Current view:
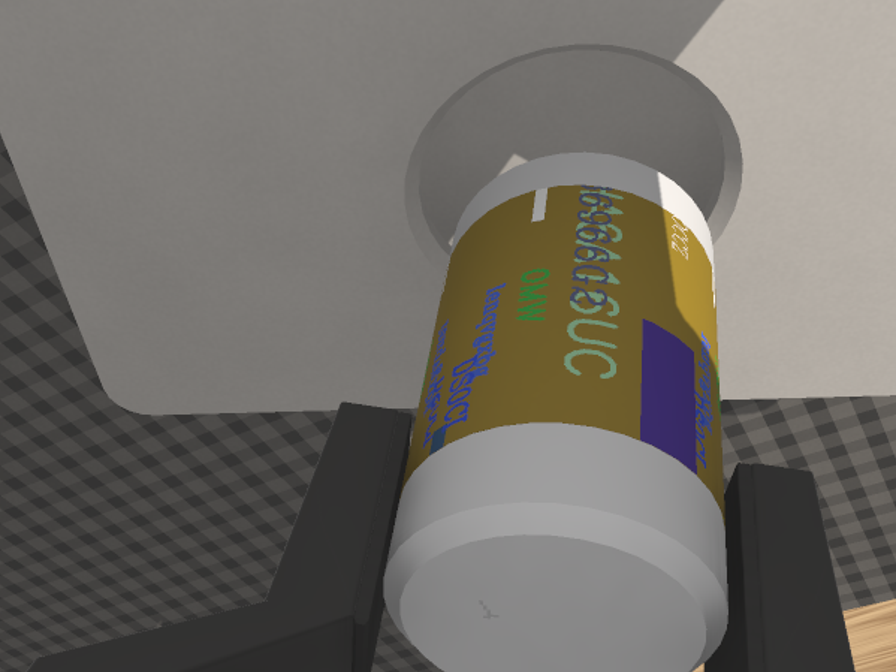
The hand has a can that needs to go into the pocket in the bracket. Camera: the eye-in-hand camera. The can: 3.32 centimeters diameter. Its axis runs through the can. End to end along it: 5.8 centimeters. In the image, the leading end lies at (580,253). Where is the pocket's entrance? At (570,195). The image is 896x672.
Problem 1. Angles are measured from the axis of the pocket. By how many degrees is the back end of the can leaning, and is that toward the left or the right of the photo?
7°, toward the left.
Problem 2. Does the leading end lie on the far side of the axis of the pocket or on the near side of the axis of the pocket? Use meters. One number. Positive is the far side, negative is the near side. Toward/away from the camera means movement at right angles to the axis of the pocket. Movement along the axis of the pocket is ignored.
-0.0005
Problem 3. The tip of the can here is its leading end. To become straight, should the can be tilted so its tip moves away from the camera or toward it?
It should be tilted so its tip moves toward the camera.
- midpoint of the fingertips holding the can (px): (561,482)
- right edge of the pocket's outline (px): (727,172)
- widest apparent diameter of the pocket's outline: 310 px
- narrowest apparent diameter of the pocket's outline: 243 px
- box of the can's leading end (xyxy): [469, 157, 696, 336]
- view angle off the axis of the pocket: 38 degrees
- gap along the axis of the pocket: 0.0129 m
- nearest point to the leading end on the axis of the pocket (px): (576,256)
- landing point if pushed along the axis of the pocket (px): (573,191)
